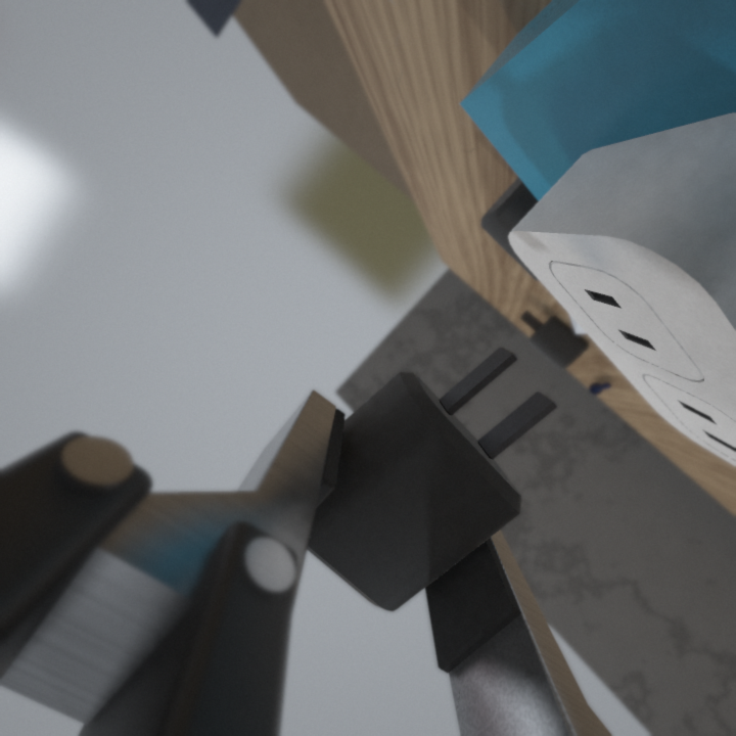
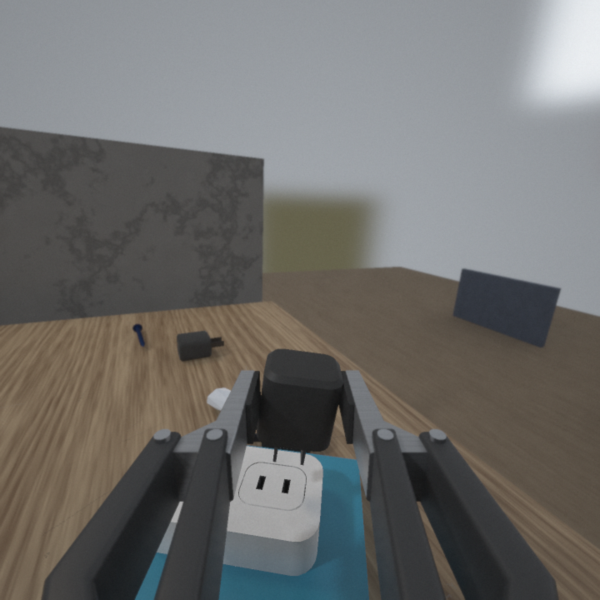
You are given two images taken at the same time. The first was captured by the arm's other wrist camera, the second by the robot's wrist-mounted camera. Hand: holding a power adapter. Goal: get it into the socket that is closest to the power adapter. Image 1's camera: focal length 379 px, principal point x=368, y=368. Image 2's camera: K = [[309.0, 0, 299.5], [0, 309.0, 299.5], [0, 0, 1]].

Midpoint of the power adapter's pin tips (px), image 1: x=529, y=375
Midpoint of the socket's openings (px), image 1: x=619, y=319
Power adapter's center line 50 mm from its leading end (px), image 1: x=341, y=532
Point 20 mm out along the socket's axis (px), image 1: x=542, y=391
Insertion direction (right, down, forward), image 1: [0.67, -0.72, -0.20]
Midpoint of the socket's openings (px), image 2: x=273, y=484
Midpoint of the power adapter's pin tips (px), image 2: x=288, y=458
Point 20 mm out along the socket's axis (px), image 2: x=274, y=451
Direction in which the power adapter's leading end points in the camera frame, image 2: [-0.14, 0.94, 0.32]
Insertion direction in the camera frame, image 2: [-0.05, 0.96, 0.28]
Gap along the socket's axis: 20 mm
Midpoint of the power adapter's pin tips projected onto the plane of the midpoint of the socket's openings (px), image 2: x=286, y=491
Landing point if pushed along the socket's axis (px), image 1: x=610, y=298
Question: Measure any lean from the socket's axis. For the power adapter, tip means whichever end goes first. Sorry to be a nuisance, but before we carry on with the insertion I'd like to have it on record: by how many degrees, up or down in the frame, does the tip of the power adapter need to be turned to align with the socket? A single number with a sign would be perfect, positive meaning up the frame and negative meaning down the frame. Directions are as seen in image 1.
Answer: +3°
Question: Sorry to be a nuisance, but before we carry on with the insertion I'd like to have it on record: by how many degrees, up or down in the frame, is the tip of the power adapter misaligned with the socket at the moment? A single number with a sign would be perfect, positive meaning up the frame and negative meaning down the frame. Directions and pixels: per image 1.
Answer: -3°
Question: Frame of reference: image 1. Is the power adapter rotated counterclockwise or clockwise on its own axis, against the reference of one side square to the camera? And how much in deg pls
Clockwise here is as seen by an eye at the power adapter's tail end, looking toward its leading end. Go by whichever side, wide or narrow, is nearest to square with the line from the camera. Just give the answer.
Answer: Clockwise, 29 degrees
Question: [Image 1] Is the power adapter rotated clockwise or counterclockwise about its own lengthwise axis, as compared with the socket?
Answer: Counterclockwise
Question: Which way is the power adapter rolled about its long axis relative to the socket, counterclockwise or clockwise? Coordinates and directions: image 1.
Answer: Counterclockwise
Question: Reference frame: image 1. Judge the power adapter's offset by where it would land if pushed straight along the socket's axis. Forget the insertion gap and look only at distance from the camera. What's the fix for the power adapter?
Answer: Move it away from the camera.
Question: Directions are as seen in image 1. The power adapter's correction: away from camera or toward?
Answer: Away from the camera.
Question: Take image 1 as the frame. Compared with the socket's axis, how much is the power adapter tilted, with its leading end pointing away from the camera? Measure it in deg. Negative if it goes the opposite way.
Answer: +5
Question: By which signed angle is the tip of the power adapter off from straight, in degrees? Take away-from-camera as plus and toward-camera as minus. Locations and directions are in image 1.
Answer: +5°
